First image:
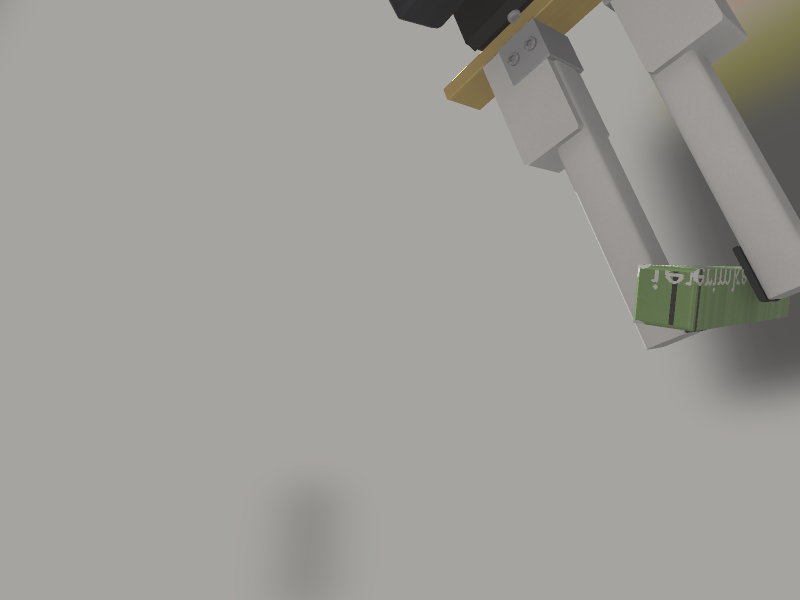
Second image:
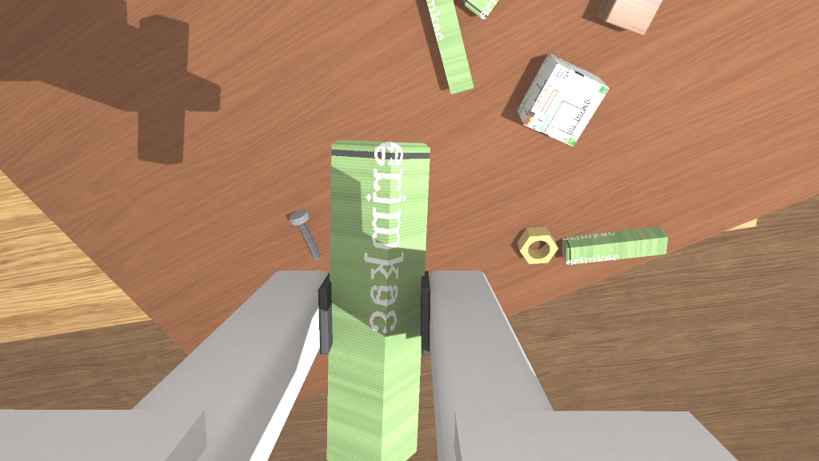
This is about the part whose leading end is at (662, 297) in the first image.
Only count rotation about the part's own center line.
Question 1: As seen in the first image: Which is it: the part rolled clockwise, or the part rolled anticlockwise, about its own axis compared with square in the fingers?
clockwise
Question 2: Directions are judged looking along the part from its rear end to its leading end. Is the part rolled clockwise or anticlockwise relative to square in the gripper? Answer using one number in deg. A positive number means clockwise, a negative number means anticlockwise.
-31
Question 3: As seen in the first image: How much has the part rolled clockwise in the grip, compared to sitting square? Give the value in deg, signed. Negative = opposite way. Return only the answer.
31
